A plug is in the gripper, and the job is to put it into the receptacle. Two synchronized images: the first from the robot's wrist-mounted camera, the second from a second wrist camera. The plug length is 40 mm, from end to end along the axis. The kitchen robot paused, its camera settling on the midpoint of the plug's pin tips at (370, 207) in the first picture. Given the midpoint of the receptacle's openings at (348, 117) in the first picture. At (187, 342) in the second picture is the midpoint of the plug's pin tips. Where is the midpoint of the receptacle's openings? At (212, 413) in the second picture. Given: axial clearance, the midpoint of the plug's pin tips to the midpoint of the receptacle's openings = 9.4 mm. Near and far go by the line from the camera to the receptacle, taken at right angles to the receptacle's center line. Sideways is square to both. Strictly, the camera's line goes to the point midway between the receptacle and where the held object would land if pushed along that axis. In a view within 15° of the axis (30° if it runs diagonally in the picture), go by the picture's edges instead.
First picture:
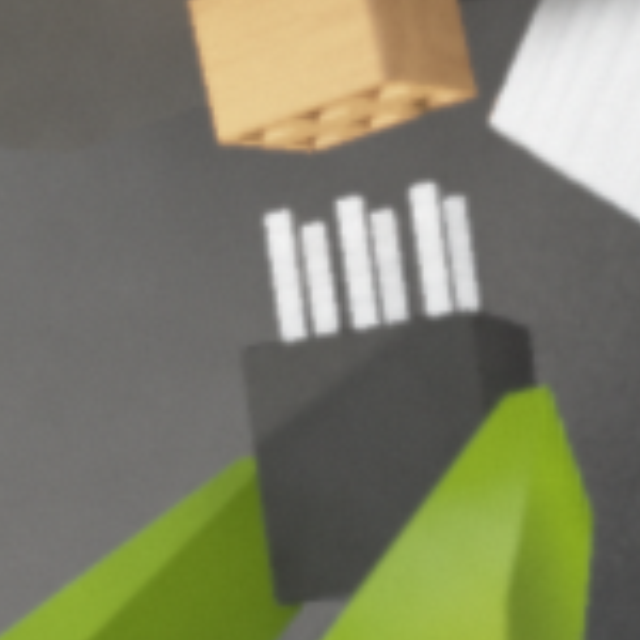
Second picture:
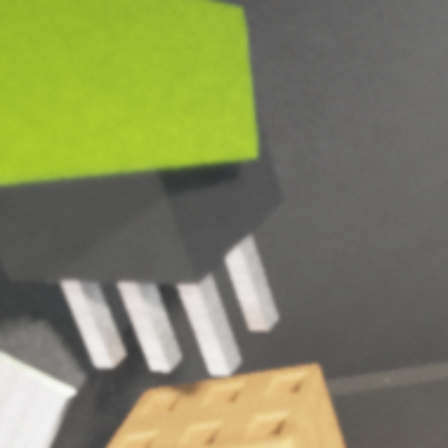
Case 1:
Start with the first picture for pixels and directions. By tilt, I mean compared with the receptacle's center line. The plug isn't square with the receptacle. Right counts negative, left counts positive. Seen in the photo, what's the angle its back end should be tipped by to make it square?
-3.9°
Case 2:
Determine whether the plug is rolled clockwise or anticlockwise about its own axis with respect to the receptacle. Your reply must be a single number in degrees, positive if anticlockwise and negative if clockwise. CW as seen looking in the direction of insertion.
-16.1
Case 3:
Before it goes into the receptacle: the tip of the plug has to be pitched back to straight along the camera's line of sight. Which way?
Toward the lens
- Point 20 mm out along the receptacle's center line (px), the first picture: (388, 308)
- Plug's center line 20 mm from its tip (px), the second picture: (130, 188)
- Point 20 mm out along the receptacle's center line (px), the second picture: (157, 261)
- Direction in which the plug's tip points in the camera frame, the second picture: [0.20, 0.91, 0.37]
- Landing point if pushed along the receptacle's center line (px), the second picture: (212, 411)
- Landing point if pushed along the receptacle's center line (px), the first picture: (351, 117)
